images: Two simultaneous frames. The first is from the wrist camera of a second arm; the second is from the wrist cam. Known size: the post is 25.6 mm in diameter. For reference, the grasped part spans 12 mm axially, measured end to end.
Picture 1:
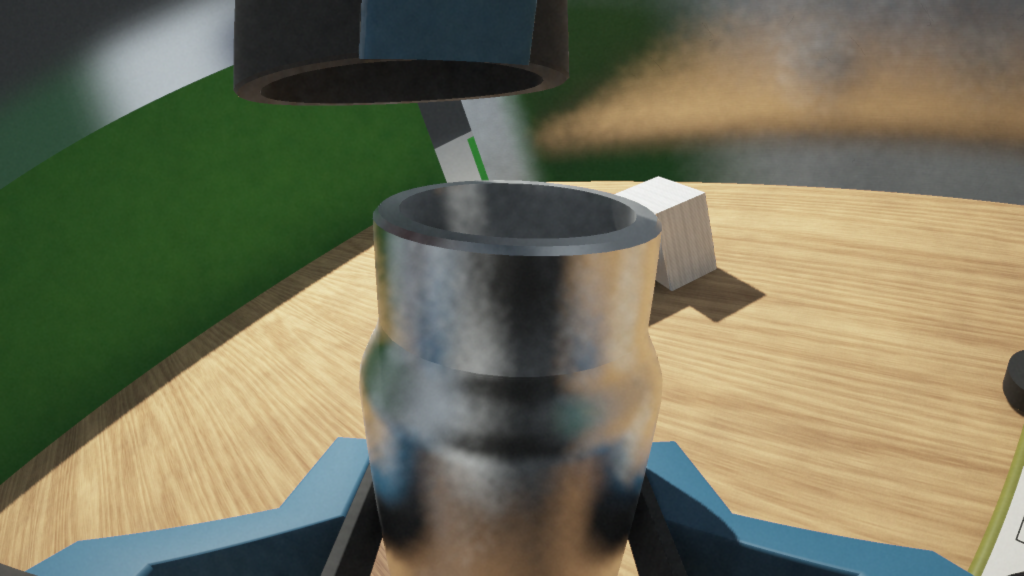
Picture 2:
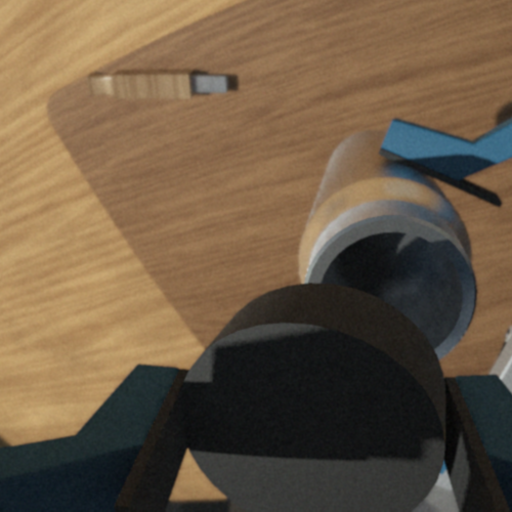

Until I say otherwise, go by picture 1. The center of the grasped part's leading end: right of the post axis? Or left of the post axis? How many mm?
left, 10.9 mm

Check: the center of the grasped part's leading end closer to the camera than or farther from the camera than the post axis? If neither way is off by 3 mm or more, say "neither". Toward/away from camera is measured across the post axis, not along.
farther

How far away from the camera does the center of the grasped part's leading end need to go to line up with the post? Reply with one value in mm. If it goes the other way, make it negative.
-6.1

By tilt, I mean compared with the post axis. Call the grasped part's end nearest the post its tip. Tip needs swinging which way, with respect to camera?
Away from the camera.

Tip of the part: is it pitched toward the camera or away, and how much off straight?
Toward, 8°

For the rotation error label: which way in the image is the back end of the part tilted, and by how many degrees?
Left, 2°
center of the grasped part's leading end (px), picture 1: (401, 86)
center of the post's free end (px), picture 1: (518, 204)
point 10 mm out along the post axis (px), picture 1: (522, 92)
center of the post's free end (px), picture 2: (391, 301)
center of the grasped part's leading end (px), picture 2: (325, 391)
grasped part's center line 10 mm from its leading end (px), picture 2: (308, 436)
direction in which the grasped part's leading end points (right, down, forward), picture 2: [0.20, -0.25, 0.95]
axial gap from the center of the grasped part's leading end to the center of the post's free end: 10.4 mm
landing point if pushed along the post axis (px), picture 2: (329, 354)
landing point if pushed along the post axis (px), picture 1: (402, 190)

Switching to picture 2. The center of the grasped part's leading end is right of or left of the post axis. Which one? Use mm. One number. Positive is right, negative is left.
-8.9

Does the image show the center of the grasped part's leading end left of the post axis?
yes
